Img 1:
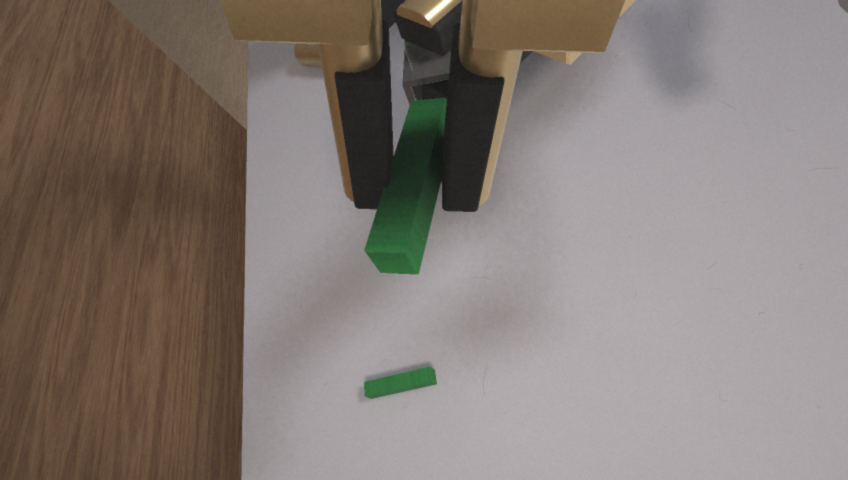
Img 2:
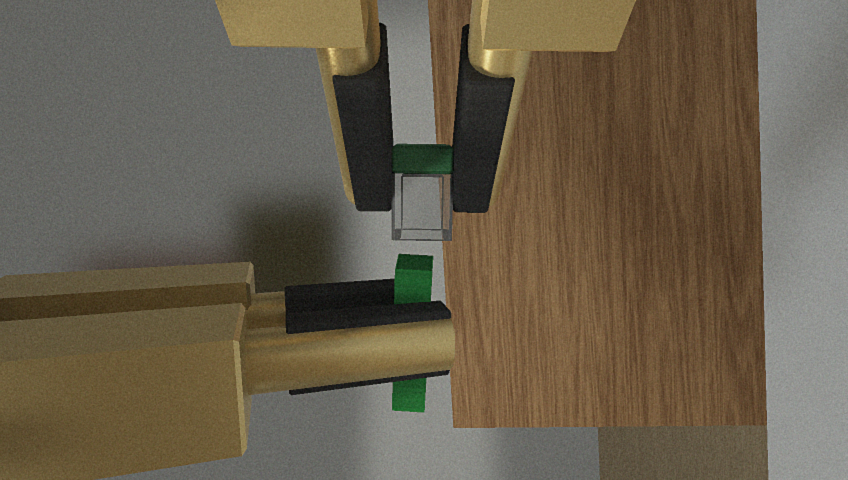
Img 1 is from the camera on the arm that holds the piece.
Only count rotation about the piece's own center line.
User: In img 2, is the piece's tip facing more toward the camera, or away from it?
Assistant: Toward
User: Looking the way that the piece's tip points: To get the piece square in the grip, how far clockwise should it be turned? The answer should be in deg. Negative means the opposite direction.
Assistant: 19
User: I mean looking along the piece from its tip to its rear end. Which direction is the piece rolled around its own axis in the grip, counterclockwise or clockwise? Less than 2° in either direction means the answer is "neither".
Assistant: Clockwise
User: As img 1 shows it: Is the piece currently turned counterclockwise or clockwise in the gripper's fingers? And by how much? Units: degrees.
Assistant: Counterclockwise, 19°
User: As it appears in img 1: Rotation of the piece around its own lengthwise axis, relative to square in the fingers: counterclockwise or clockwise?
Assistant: Counterclockwise
